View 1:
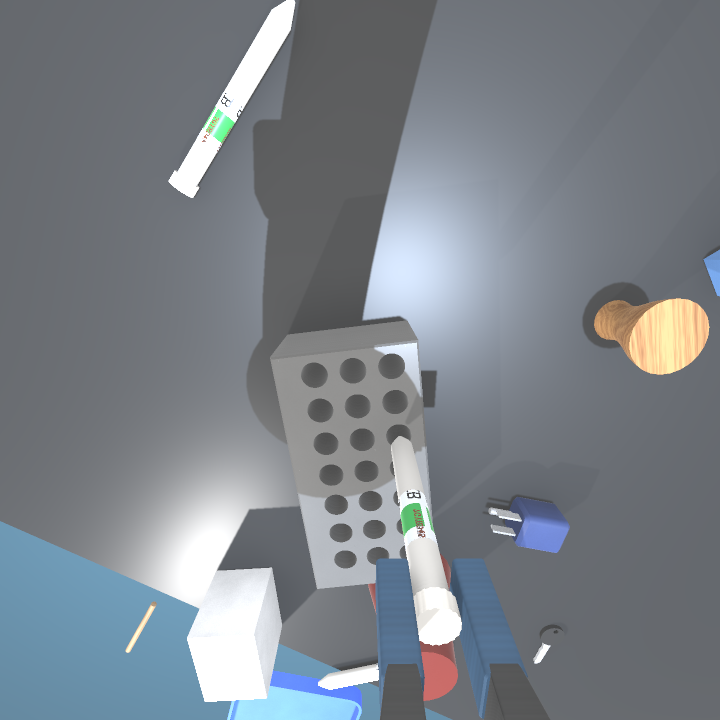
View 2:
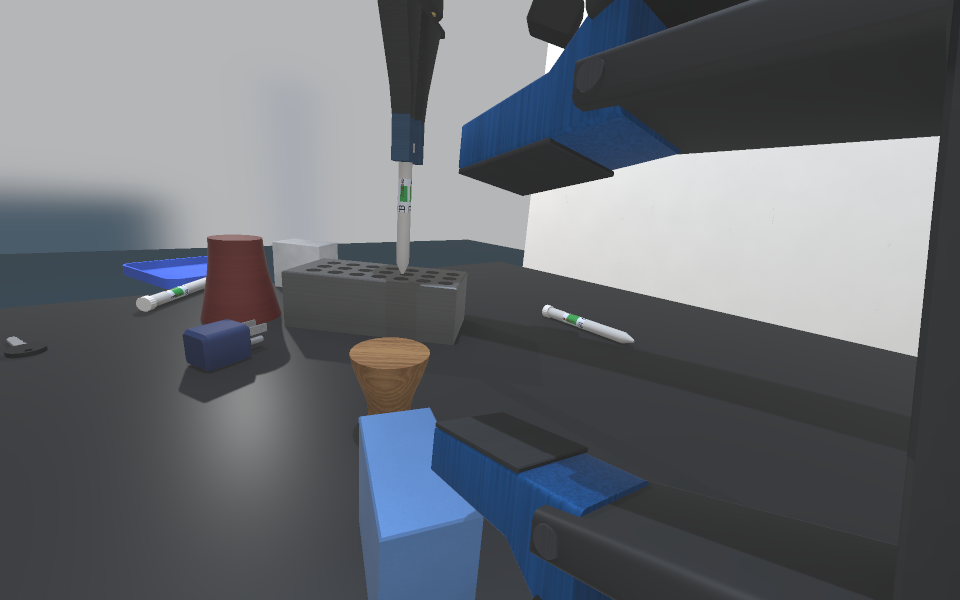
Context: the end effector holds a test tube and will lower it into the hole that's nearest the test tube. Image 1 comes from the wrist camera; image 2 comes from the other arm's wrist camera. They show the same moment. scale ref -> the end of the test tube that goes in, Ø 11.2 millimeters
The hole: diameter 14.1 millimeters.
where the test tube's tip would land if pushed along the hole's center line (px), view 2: (402, 278)
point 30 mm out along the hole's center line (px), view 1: (404, 465)
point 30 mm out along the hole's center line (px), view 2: (401, 245)
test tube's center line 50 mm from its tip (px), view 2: (404, 216)
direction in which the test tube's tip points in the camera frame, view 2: [-0.08, 0.96, 0.27]
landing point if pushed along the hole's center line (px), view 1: (399, 433)
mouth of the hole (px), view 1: (398, 435)
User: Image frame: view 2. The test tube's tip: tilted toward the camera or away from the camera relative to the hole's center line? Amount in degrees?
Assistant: 0°
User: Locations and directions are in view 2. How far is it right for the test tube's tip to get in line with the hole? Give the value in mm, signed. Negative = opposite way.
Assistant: -1
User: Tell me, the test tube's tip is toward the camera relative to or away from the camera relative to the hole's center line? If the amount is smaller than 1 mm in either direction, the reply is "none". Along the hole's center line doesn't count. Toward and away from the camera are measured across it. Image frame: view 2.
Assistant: none
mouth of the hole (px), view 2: (401, 278)
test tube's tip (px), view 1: (399, 438)
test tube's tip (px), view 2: (402, 273)
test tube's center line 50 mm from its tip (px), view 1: (411, 495)
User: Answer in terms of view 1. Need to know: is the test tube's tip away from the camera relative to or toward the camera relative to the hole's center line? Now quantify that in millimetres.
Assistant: toward, 1 mm
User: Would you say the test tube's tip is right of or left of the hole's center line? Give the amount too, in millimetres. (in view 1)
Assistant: 0 mm
